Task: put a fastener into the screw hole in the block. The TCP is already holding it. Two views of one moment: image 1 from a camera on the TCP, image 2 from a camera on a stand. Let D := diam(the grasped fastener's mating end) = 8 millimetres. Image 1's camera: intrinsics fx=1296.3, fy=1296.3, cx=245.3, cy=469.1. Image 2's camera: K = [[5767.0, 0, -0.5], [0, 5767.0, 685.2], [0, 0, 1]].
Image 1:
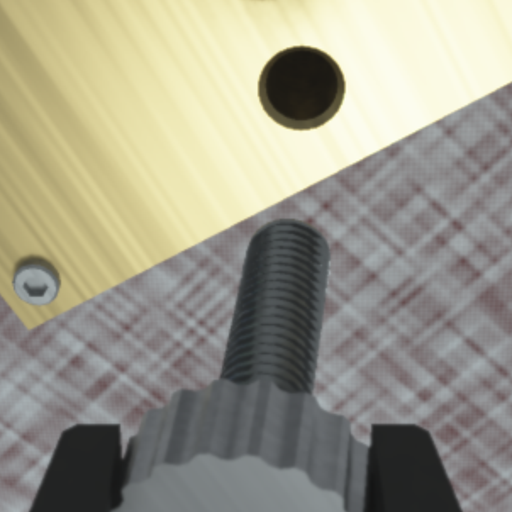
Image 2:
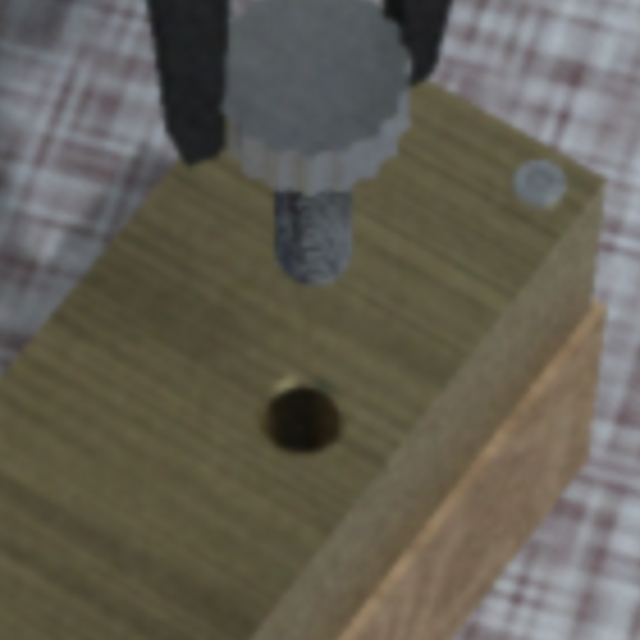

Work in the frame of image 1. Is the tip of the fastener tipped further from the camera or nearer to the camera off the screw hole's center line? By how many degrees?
nearer, 5°
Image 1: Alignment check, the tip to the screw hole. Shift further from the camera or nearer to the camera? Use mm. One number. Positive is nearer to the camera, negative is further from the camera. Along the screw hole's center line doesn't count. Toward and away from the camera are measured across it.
1.8
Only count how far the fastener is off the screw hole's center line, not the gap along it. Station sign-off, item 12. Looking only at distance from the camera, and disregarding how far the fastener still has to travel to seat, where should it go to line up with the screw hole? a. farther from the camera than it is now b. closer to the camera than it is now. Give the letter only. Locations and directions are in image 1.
b
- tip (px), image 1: (289, 253)
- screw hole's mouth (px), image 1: (301, 89)
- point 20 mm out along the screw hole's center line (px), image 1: (298, 165)
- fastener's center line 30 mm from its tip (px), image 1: (251, 471)
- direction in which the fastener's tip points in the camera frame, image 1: [0.12, -0.67, 0.73]
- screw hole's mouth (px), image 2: (302, 415)
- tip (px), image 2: (313, 253)
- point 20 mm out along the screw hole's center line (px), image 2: (307, 315)
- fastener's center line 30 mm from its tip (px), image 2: (311, 112)
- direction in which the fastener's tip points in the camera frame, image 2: [0.06, 0.39, 0.92]
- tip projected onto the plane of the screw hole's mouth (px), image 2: (305, 430)
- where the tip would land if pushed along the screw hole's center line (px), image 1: (296, 104)
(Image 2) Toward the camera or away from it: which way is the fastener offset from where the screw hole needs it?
Toward
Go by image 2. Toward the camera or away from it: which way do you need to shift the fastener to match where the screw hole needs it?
Away
